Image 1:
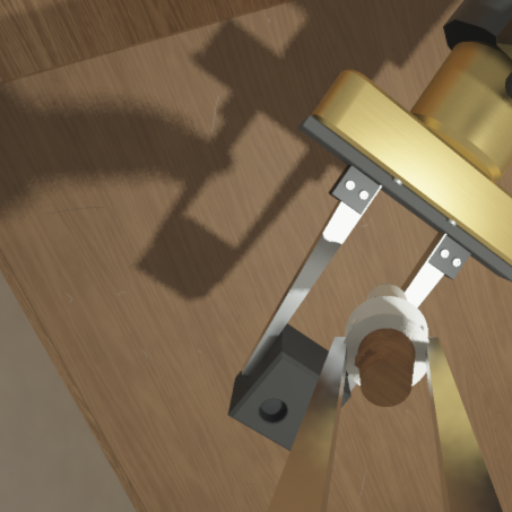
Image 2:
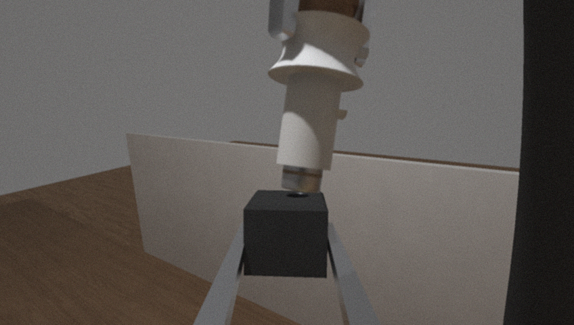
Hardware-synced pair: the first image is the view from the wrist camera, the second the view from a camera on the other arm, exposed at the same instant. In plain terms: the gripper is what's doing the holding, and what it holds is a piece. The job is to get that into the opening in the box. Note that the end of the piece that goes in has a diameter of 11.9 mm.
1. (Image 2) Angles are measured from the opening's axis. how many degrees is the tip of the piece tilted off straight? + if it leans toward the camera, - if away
+6.8°

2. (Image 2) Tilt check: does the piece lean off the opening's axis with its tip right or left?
Left

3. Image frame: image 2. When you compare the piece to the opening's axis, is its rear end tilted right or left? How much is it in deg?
Right, 6.9 degrees

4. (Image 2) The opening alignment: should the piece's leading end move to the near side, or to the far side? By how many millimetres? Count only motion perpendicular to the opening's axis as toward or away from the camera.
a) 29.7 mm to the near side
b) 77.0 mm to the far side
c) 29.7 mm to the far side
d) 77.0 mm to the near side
b

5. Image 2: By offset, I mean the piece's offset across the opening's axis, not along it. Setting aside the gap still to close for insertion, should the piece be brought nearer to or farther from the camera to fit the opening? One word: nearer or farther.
farther

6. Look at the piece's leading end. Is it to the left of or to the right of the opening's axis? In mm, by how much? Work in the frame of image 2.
Right, 0.9 mm

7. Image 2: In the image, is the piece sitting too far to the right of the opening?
Yes
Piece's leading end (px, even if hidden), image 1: (386, 296)
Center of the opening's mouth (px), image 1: (273, 411)
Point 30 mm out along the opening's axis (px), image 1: (270, 455)
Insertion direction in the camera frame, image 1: [-0.18, -0.28, 0.94]
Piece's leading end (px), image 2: (300, 189)
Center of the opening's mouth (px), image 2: (297, 195)
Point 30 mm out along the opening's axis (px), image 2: (298, 139)
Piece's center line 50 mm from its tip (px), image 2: (322, 23)
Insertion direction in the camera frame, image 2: [-0.01, 0.99, 0.12]
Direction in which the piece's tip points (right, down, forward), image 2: [-0.13, 0.99, 0.00]
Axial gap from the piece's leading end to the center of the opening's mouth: 18.6 mm
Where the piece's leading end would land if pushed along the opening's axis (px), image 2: (299, 249)
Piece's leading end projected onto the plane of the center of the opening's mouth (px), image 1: (379, 280)

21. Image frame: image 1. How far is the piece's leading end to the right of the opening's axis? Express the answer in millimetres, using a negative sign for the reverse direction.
53.2

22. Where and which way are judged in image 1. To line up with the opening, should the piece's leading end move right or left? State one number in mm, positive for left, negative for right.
53.2
